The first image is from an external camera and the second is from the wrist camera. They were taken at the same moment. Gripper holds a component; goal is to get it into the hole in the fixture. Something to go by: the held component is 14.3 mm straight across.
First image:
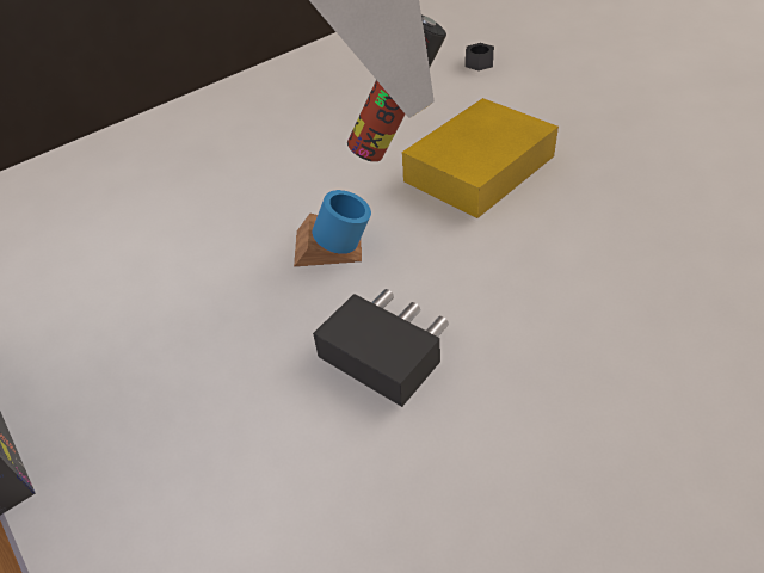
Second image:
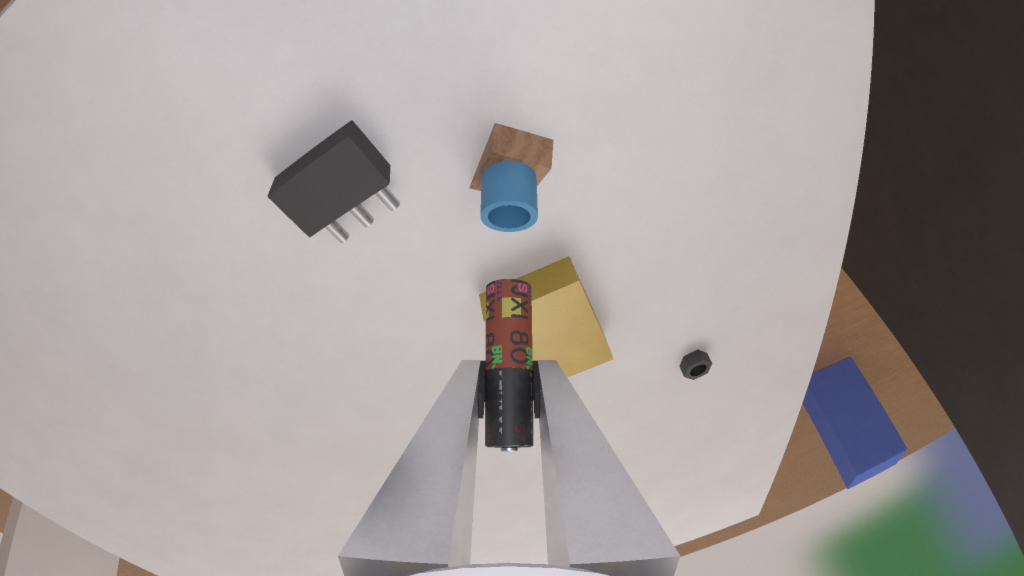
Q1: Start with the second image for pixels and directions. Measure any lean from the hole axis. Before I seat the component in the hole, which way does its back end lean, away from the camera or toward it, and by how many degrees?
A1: Away from the camera, by 5.4 degrees.

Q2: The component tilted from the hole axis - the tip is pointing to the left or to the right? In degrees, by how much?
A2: Left, 0.2°

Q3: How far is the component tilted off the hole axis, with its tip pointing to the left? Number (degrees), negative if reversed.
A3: +0.2

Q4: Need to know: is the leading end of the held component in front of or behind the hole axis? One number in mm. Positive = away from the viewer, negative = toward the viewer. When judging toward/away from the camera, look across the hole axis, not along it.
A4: -2.5

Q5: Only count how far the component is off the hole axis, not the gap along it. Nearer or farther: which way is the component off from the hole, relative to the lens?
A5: Nearer
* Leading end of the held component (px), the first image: [364, 150]
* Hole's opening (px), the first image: [347, 206]
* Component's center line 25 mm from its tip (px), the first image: [393, 91]
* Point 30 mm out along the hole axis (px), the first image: [372, 144]
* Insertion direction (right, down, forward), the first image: [-0.34, 0.67, 0.66]
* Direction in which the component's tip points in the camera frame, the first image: [-0.42, 0.68, 0.60]
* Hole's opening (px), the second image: [509, 217]
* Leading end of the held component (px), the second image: [508, 286]
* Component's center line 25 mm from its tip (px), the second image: [509, 364]
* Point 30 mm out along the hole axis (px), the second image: [509, 296]
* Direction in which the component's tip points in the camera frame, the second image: [0.00, -0.95, 0.32]
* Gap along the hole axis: 27.4 mm
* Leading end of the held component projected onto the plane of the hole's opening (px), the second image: [508, 213]
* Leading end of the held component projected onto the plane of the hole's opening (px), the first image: [342, 206]
